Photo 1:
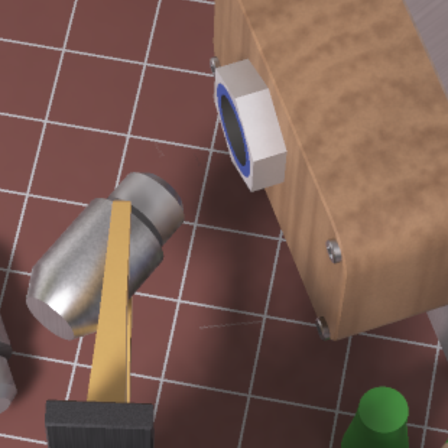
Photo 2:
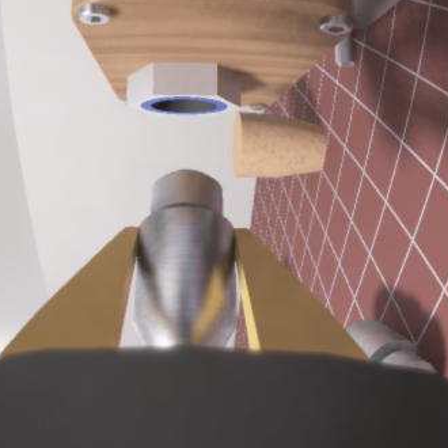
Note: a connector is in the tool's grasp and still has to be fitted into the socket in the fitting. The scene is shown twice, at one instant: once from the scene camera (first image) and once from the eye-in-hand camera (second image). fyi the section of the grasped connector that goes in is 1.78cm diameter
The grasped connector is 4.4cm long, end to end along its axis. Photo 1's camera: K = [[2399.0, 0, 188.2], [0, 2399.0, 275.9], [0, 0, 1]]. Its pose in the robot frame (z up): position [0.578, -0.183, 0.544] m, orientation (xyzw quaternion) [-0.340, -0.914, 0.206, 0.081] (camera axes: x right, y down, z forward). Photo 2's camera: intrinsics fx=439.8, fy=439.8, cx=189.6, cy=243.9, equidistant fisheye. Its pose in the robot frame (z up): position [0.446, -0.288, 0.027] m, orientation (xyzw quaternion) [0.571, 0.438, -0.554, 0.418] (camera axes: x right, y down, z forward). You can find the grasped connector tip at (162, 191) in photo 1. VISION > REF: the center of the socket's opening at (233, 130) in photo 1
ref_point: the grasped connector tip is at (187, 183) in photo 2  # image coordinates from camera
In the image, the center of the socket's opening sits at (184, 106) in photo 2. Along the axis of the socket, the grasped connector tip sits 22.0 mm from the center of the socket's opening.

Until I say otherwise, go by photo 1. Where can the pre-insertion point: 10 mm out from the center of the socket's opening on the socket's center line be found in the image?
(195, 142)
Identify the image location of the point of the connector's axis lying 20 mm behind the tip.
(111, 248)
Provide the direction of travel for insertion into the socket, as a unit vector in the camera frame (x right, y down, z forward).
[0.94, -0.29, 0.15]
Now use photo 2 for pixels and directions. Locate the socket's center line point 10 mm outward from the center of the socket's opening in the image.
(183, 141)
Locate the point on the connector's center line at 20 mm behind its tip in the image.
(186, 255)
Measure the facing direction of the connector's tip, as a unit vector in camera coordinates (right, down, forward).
[0.01, -0.89, 0.46]
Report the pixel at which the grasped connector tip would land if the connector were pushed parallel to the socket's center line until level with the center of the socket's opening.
(188, 98)
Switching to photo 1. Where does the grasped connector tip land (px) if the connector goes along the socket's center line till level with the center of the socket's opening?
(246, 165)
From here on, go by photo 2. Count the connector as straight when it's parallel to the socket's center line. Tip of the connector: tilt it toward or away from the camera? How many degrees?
Toward, 33°
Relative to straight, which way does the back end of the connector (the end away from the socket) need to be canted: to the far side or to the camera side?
Far side
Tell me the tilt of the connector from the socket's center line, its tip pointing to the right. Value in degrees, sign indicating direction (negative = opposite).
0
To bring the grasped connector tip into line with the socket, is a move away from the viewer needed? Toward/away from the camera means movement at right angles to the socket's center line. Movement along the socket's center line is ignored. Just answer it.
Yes
